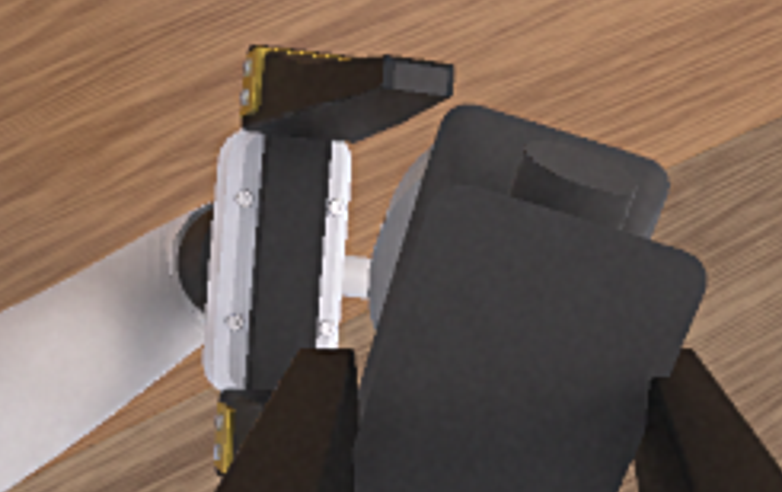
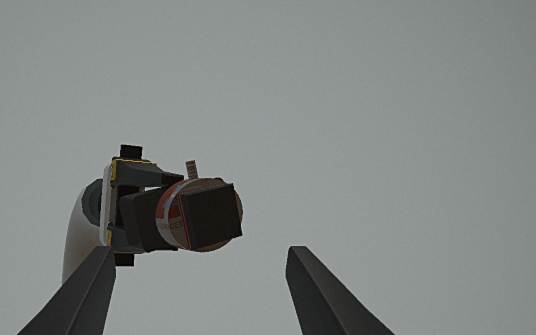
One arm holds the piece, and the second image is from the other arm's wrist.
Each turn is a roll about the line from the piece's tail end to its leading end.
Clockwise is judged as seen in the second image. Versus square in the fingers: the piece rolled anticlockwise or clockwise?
anticlockwise
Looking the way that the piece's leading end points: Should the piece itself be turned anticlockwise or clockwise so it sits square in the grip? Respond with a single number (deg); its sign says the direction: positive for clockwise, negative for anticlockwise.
-17
